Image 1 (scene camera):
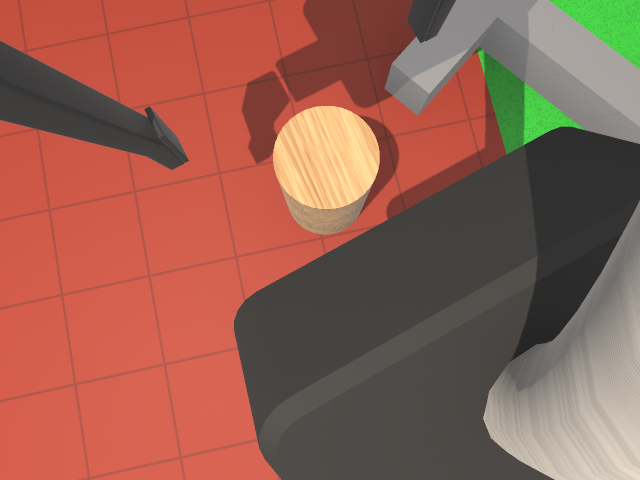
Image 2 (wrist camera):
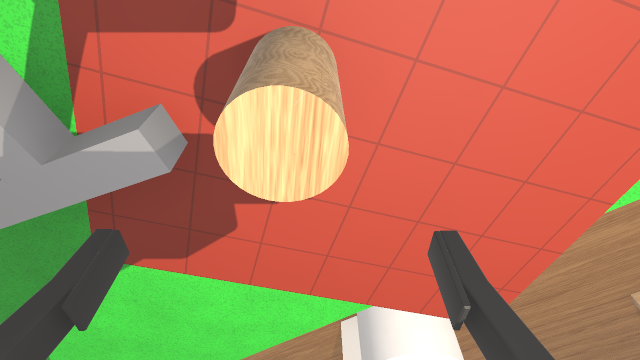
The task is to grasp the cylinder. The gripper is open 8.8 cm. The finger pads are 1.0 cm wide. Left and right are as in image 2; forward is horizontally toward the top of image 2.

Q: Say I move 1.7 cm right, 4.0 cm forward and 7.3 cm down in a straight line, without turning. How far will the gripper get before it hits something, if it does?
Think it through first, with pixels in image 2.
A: Path of the gripper's tip: [278, 241] to [332, 33]
Height above the table: 8.6 cm to 1.3 cm
Nothing is in the way.
Answer: All the way
